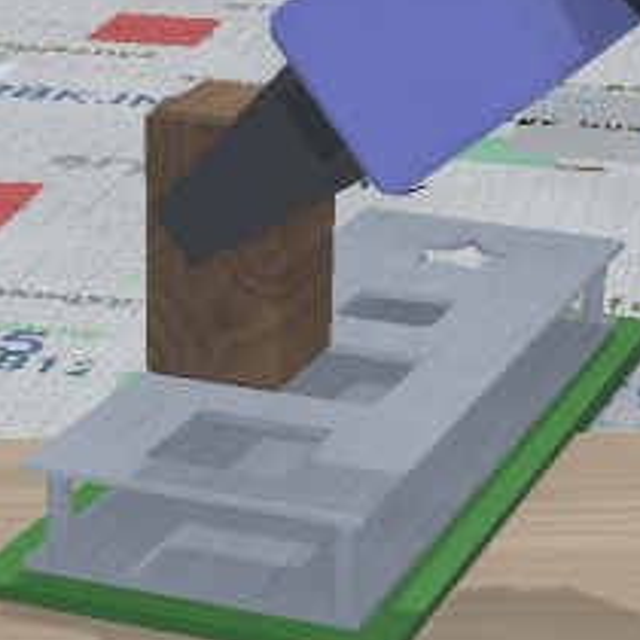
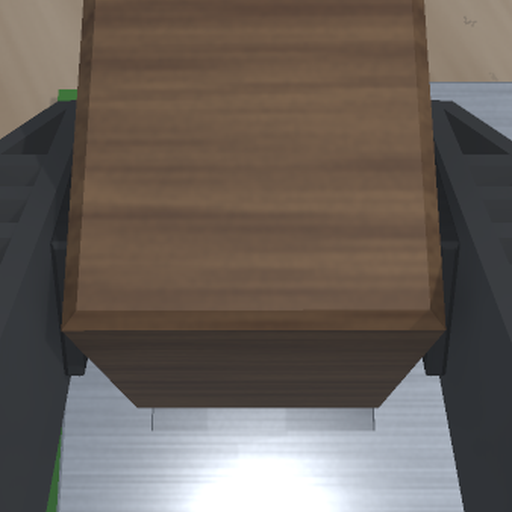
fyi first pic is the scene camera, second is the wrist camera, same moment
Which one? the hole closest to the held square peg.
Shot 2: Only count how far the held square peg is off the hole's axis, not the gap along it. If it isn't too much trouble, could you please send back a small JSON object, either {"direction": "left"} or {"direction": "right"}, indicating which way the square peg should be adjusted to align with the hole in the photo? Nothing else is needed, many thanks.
{"direction": "right"}
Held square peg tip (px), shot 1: (239, 362)
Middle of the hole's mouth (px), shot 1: (240, 443)
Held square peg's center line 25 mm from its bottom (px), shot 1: (241, 238)
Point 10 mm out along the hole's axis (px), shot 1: (241, 395)
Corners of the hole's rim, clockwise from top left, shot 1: (142, 456), (201, 409), (334, 430), (281, 479)
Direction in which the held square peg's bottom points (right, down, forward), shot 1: [-0.03, 0.92, 0.40]
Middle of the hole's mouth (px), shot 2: (262, 318)
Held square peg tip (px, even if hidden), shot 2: (257, 290)
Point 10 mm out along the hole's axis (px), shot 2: (263, 303)
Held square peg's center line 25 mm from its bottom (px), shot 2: (256, 235)
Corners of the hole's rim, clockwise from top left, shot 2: (158, 214), (366, 214), (375, 430), (151, 430)
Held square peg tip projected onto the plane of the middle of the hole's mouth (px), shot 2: (257, 317)
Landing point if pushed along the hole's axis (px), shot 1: (238, 444)
